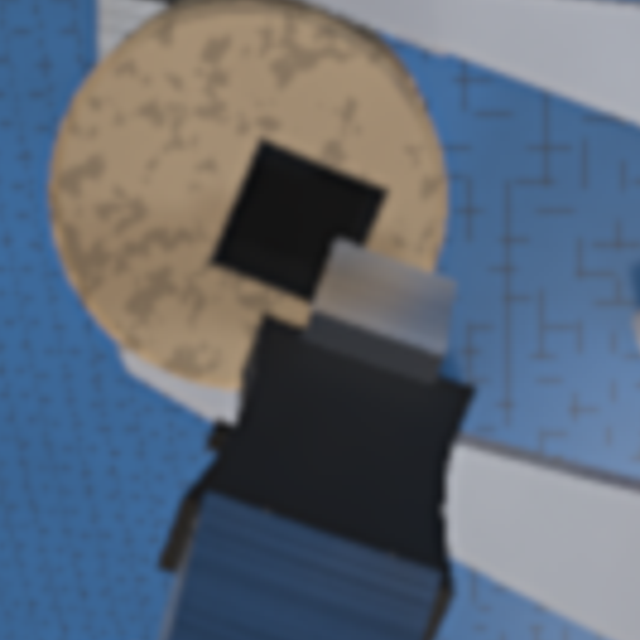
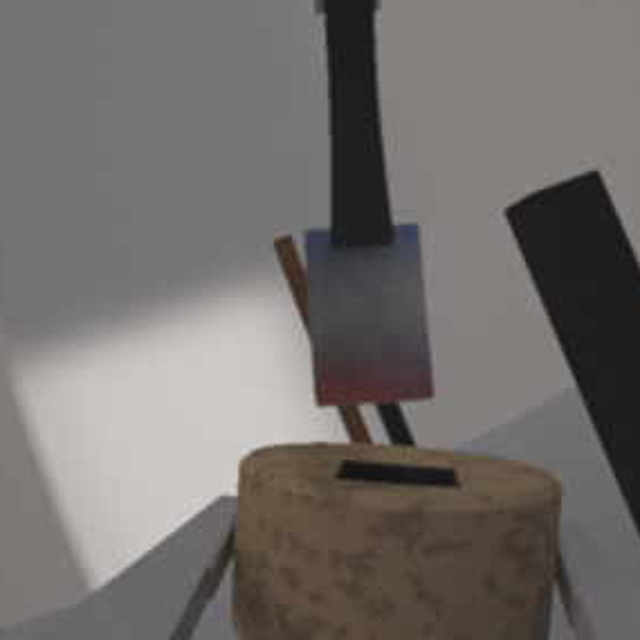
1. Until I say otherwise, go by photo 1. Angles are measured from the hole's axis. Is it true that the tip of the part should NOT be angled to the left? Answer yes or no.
no
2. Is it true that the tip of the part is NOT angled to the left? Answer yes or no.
yes
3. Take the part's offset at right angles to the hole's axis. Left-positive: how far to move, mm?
10 mm
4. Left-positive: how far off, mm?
-10 mm
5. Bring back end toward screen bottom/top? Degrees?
Toward screen top, 7°
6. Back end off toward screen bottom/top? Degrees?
Toward screen bottom, 7°
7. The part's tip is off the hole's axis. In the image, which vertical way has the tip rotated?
Up
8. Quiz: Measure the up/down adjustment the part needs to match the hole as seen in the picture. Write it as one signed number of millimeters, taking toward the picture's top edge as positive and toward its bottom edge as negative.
+9 mm
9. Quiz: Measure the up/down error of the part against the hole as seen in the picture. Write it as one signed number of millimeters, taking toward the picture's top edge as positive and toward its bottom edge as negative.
-9 mm
